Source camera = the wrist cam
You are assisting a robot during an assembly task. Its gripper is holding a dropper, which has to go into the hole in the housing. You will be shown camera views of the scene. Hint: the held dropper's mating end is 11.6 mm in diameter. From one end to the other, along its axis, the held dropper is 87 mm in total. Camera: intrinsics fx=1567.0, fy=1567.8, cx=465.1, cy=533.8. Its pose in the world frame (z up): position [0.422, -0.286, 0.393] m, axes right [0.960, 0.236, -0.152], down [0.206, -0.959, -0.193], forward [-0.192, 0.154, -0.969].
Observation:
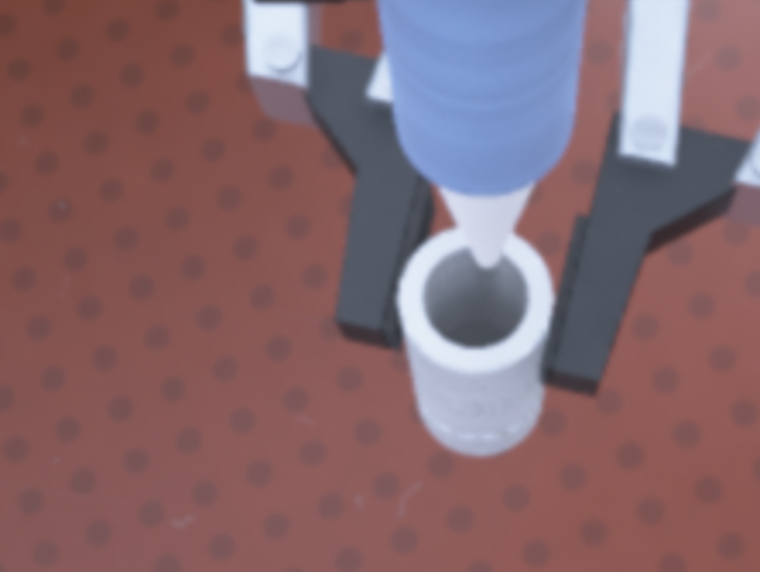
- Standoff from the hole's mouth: 30.2 mm
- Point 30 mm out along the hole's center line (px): (471, 201)
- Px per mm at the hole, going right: 8.4
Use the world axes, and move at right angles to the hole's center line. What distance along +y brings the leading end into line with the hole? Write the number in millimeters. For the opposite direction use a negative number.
5.3
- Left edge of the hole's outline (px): (421, 299)
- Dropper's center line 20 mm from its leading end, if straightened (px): (485, 176)
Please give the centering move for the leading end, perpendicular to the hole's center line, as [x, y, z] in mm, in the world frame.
[-2.9, 5.3, 0.3]
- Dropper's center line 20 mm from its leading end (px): (485, 176)
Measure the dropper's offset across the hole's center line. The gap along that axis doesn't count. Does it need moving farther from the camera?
Yes.
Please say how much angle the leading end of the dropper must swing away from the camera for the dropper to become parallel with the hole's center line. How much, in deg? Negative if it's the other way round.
0.0
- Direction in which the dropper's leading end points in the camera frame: [0.02, 0.17, 0.98]
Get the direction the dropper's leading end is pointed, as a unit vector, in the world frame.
[-0.13, -0.01, -0.99]
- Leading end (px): (487, 256)
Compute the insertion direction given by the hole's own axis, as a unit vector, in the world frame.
[-0.13, -0.01, -0.99]
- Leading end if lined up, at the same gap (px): (471, 201)
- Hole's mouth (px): (475, 297)
